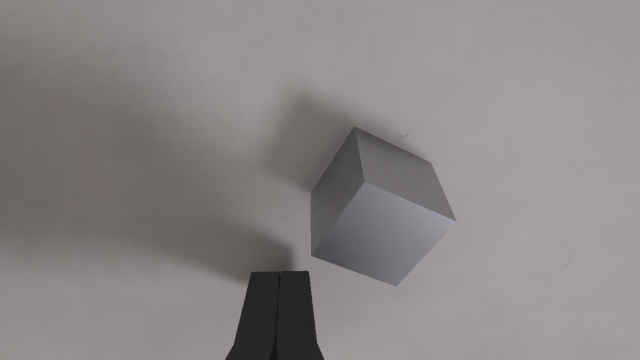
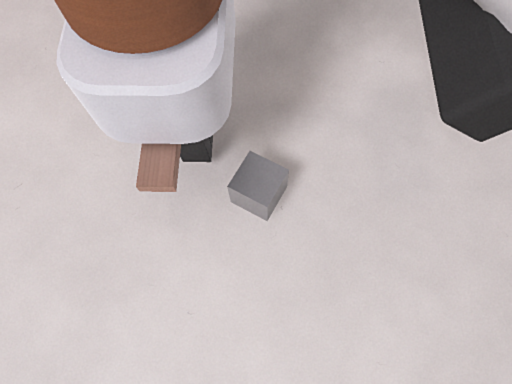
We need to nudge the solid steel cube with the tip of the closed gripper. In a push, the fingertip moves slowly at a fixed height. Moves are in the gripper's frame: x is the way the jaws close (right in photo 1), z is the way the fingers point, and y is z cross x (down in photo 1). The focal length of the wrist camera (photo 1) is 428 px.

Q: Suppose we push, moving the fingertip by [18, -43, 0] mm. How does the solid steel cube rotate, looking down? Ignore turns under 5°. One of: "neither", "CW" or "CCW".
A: CW

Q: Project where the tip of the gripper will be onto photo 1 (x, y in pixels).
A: [342, 180]

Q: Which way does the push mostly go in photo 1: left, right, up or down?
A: up
